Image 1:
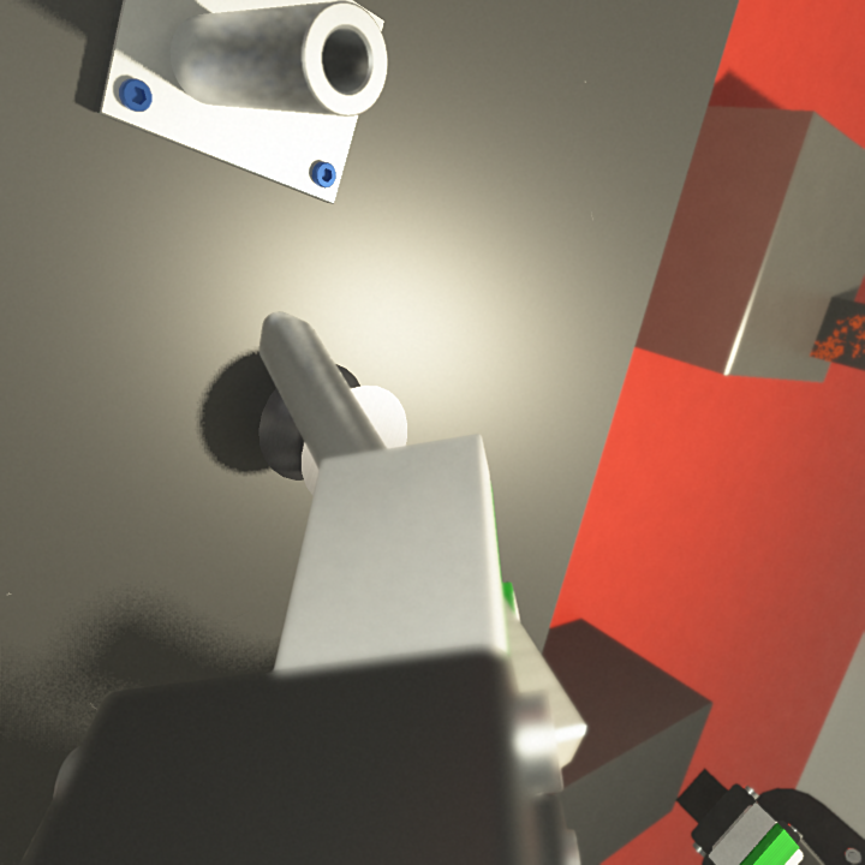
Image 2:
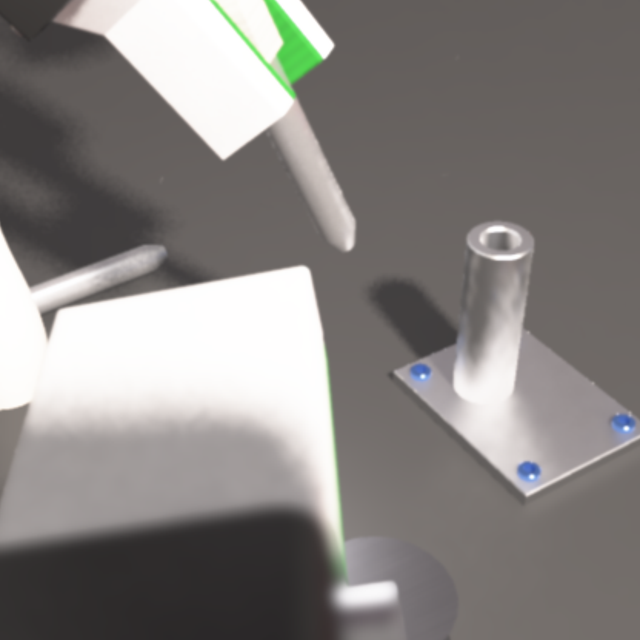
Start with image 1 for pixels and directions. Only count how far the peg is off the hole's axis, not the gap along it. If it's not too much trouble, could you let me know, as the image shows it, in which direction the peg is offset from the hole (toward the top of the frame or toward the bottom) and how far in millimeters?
Toward the bottom of the frame, 41.1 mm

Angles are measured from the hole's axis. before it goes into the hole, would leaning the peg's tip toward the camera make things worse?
no

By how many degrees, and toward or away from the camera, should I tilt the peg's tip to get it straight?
8 degrees, toward the camera.

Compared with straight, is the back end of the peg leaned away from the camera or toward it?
Toward the camera

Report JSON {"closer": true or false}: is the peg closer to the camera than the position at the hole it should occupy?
{"closer": true}

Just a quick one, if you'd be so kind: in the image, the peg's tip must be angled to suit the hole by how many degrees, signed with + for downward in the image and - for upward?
+20°

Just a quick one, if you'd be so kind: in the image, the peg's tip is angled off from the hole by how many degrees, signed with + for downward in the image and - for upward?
-20°

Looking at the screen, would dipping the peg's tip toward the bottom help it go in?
Yes
